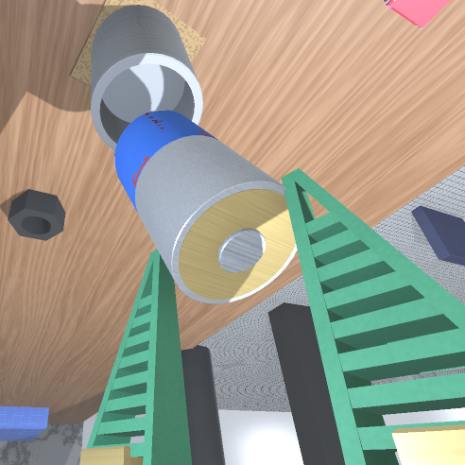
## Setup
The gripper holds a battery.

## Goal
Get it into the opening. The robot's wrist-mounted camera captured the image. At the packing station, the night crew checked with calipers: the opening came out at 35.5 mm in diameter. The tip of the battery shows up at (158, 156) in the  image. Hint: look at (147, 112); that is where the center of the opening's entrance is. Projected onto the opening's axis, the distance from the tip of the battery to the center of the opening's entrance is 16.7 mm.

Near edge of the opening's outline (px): (138, 65)
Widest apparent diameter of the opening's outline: 95 px
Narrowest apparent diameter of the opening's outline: 87 px
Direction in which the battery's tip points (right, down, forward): [-0.28, -0.54, 0.79]
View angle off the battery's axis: 26.9°
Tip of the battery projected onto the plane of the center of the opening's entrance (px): (153, 131)
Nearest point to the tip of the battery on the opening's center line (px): (152, 138)
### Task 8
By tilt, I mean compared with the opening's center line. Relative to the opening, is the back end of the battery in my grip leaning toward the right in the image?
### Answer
Yes
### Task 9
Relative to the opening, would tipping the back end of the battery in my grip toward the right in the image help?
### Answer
No
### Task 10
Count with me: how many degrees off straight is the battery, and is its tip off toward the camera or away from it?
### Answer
13.4 degrees, away from the camera.
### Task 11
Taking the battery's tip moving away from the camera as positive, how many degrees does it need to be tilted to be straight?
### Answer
-13.4°
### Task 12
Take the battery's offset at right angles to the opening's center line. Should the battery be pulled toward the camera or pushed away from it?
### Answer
pulled
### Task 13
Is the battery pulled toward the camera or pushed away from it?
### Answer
pushed
